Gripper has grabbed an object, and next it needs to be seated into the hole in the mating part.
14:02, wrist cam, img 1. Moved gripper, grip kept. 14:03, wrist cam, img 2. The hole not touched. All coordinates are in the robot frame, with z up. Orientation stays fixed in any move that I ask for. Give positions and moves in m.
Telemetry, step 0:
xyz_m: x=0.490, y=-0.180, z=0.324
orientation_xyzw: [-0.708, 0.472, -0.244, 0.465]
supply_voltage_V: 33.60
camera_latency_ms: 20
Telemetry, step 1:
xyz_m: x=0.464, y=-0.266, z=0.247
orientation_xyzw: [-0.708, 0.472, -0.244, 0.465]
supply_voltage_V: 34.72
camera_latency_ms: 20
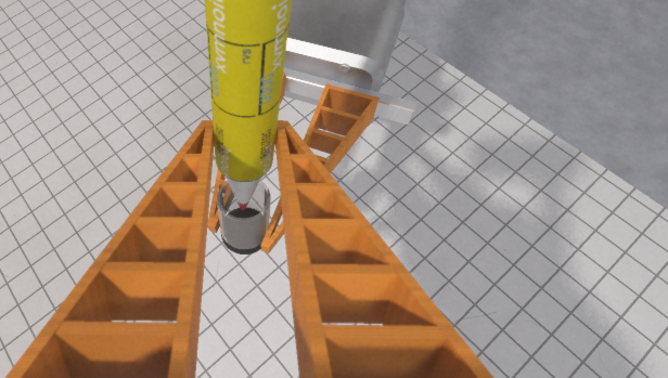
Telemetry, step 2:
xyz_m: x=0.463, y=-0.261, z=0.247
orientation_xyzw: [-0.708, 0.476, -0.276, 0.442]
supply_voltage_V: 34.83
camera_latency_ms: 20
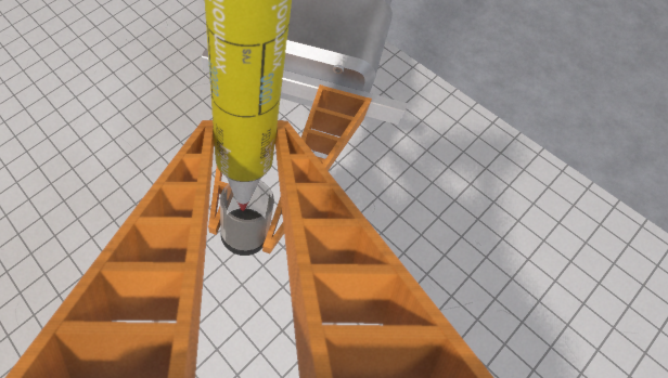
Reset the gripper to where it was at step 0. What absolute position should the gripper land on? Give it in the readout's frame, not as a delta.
x=0.490, y=-0.180, z=0.324
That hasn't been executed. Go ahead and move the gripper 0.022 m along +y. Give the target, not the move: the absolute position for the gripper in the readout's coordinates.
x=0.463, y=-0.239, z=0.247
